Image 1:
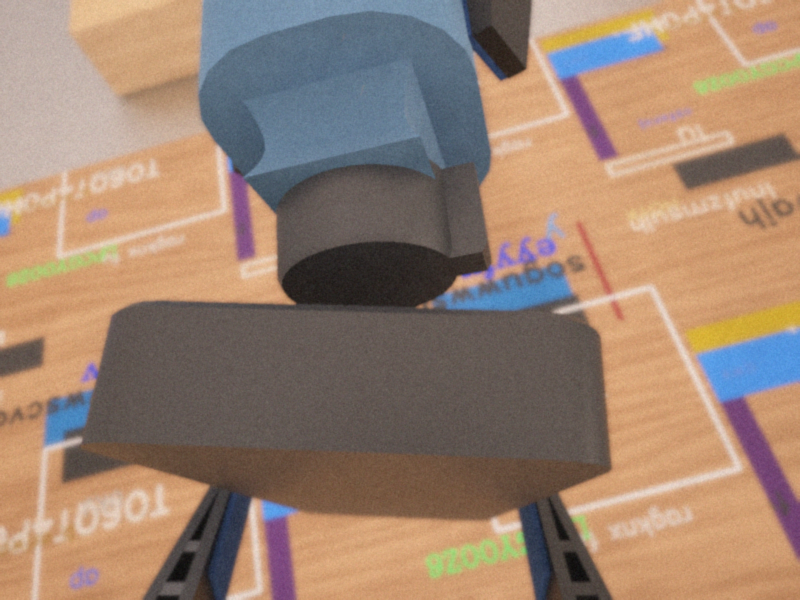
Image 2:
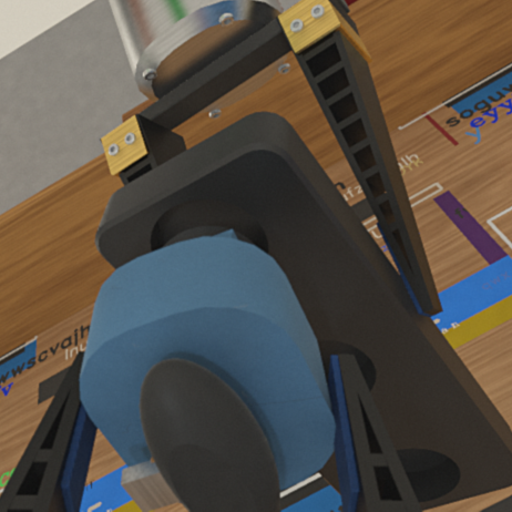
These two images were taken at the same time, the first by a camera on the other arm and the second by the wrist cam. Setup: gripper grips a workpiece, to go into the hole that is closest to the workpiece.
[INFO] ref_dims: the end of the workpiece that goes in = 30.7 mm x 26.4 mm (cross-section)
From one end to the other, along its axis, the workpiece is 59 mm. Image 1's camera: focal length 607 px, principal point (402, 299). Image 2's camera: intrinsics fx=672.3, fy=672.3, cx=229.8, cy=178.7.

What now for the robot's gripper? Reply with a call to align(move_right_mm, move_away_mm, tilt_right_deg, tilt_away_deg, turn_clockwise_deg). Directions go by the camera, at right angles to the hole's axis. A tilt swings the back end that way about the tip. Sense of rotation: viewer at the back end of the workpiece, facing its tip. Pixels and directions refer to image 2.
align(-0.9, 2.0, -6, 5, -12)
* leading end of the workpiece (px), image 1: (370, 283)
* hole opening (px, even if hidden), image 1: (381, 354)
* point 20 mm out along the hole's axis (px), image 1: (388, 227)
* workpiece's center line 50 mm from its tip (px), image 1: (349, 24)
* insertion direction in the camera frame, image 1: [-0.04, 0.93, -0.38]
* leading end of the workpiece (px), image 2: (209, 269)
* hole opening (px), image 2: (209, 247)
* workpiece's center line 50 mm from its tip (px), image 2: (213, 445)
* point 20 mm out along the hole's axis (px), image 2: (200, 303)
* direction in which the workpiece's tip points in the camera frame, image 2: [-0.04, -0.50, 0.87]
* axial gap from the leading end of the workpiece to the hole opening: 10 mm
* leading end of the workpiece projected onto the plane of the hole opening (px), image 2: (213, 242)
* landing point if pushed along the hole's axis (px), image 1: (365, 352)
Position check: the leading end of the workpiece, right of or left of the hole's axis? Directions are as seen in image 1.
left
